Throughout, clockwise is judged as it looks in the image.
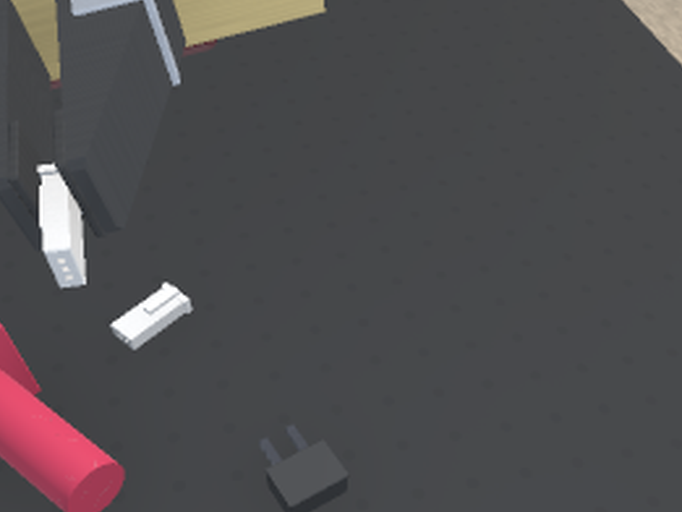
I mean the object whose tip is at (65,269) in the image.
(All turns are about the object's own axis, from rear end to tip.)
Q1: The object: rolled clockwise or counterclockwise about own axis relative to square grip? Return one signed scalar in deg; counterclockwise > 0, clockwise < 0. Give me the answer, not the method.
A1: -9

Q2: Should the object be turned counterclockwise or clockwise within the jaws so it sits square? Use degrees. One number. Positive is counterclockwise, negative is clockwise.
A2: +9
